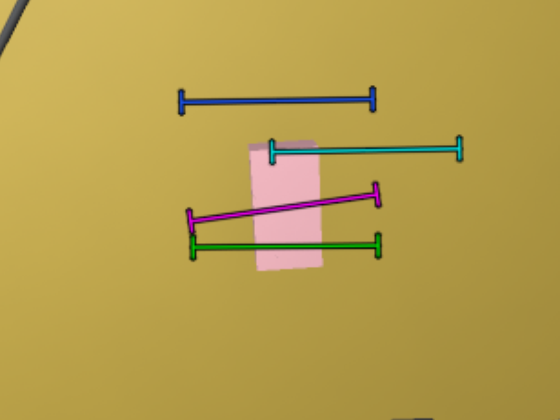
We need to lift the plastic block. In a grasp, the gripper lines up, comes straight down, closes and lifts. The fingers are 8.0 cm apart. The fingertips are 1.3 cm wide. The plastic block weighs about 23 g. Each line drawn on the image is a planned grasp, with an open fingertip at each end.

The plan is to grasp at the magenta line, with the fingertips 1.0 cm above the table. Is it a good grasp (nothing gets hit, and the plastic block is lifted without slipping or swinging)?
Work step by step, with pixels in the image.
Open fingertips: (190, 221) and (376, 194)
Way in: clear.
The fingers overlap it by 0.7 cm from their tips.
Width at the pads: 2.8 cm
Once gripped, the pads press on it head-on.
Weight: about 23 g
Center of mass: (285, 204), 0.1 cm horizontally from the middle of where it's gripped
The pads can hold that.
Answer: Yes.
